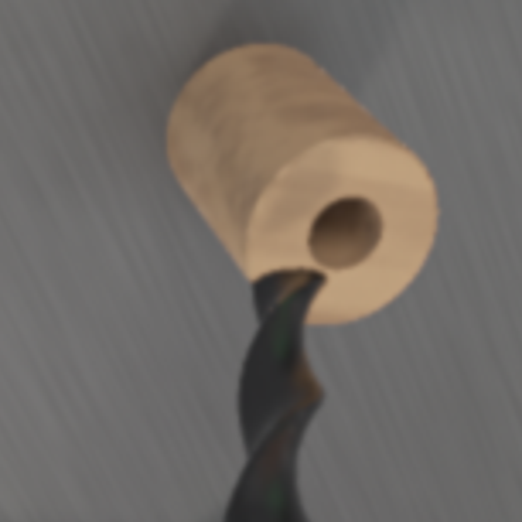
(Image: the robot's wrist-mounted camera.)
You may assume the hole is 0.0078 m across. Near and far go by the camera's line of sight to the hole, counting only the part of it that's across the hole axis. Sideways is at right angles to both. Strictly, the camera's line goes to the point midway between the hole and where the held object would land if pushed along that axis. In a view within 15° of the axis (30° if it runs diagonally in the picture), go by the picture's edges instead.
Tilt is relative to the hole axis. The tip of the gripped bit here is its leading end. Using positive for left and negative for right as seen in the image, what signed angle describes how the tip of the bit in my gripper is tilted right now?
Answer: -20°

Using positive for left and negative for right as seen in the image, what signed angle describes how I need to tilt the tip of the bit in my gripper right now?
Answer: 20°

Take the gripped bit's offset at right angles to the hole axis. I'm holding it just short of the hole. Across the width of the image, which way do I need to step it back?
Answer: To the right.

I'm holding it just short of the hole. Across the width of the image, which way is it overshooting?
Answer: To the left.
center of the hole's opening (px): (345, 233)
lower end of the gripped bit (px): (290, 282)
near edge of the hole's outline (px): (324, 206)
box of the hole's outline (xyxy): [307, 195, 383, 270]
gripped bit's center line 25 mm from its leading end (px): (277, 459)
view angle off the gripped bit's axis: 31 deg
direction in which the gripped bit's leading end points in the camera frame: [0.02, -0.33, 0.94]
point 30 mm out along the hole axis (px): (499, 406)
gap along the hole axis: 4.8 mm
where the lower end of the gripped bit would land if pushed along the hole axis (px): (271, 258)
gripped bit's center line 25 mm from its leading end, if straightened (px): (409, 439)
